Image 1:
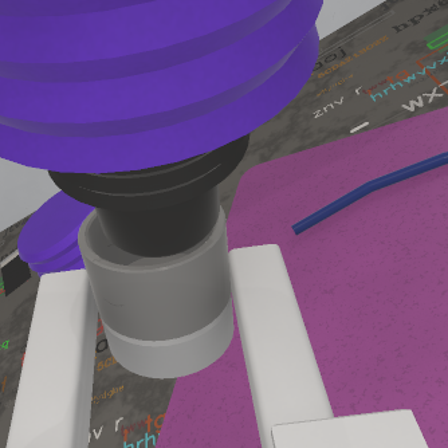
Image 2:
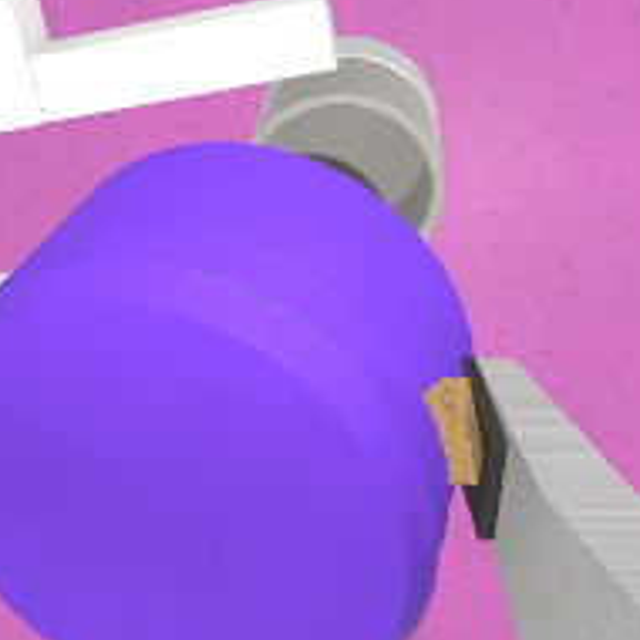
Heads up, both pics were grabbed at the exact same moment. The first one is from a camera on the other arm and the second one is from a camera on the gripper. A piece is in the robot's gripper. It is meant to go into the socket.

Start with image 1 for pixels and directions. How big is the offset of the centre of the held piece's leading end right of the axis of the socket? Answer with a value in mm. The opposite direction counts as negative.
2.3
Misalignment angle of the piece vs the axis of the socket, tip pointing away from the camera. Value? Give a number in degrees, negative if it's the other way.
11
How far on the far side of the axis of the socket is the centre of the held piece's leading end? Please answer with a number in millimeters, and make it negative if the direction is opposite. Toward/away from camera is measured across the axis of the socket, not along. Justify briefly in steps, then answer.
Image 1: tip at (160, 214), socket at (150, 223)
Image 2: tip at (316, 221), socket at (341, 189)
Let g be the gap along the axis, d the offset away from image 1's camera, and s the offset to the right in image 1
s ≈ 2.3 mm
In image 1 it looks 1.5 mm out along the axis: 0.83 g + 0.55 d - 0.01 s = 1.5
In image 2 it looks -3.4 mm across the axis (right is positive): 0.94 d + 0.34 s = -3.4
Solving: g = 4.8 mm, d = -4.4 mm
=> -4.4
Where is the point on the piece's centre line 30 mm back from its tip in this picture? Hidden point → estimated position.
(134, 78)
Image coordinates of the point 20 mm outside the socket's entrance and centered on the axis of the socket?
(134, 136)
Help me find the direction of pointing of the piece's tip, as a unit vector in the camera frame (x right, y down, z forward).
[0.11, 0.58, 0.81]
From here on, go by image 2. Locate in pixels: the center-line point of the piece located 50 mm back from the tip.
(210, 415)
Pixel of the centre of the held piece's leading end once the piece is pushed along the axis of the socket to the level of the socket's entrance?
(318, 208)
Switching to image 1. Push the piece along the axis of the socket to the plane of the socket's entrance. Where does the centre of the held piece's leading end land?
(163, 233)
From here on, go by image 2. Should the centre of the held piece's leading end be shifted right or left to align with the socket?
right
